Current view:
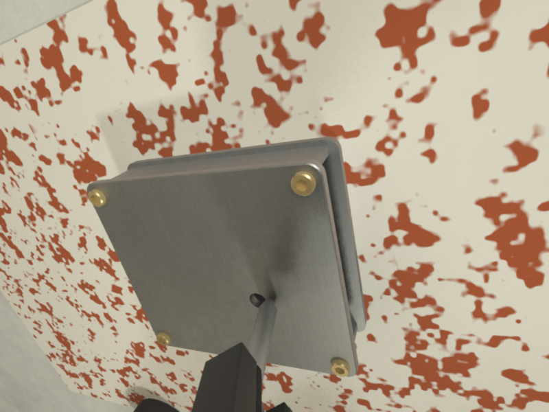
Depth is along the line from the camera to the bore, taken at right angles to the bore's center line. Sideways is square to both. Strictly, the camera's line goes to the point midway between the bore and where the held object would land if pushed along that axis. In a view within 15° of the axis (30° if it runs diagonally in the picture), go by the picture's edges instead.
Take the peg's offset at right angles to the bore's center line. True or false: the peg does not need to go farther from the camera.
False
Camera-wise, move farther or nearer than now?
Farther
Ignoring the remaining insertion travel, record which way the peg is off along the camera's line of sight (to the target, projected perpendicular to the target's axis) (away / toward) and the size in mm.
Toward, 3.1 mm
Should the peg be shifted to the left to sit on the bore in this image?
Yes
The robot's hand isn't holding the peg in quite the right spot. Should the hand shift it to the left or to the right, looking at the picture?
It should shift it to the left.
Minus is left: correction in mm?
-3.8 mm
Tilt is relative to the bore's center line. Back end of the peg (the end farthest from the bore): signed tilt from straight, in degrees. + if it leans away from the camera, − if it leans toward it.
-6°
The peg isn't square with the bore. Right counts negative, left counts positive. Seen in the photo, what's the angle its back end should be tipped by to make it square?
11°
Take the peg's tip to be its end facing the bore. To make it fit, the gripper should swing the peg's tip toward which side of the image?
Right
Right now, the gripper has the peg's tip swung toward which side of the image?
Left
